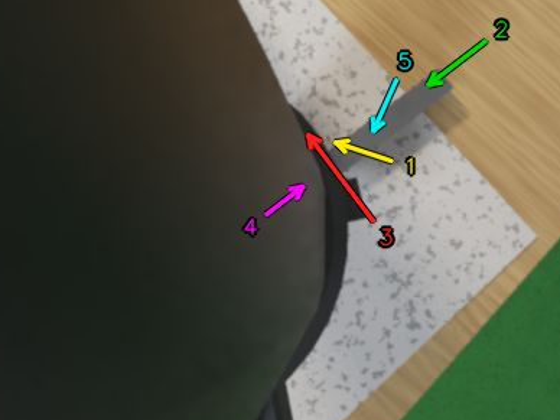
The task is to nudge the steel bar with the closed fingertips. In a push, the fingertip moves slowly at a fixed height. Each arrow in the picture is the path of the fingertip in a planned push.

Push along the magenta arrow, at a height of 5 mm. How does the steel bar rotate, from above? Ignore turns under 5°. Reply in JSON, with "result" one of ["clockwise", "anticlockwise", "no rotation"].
{"result": "no rotation"}
